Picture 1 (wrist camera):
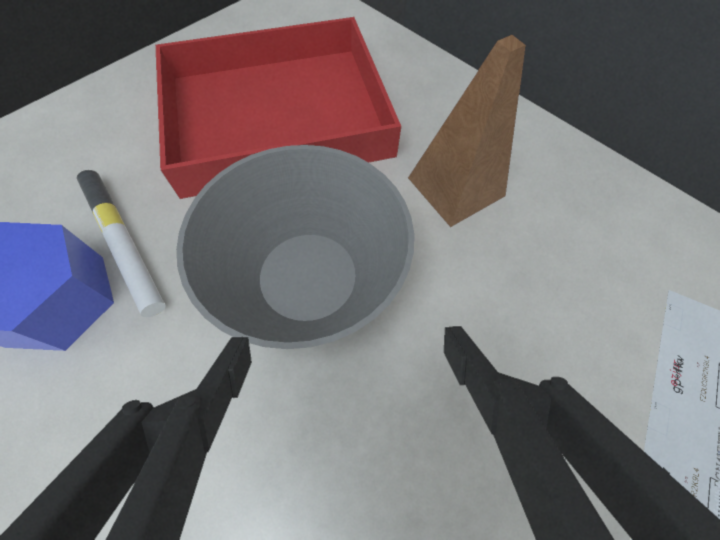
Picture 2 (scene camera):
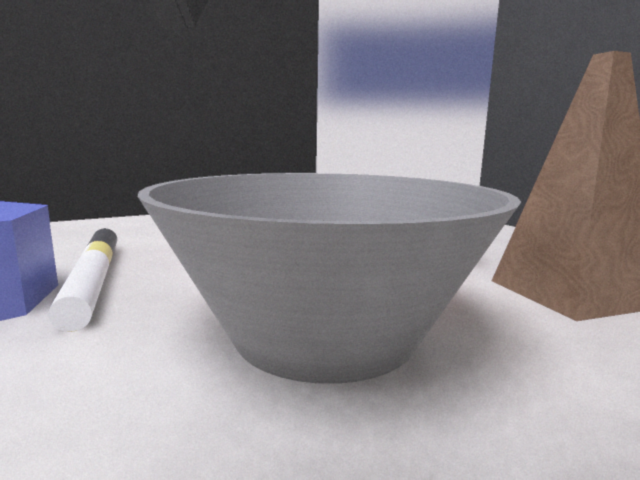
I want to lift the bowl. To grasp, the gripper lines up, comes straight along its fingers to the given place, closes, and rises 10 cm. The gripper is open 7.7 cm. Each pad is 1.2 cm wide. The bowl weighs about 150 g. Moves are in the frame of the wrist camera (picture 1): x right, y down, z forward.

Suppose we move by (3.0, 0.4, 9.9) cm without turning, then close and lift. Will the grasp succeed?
No.
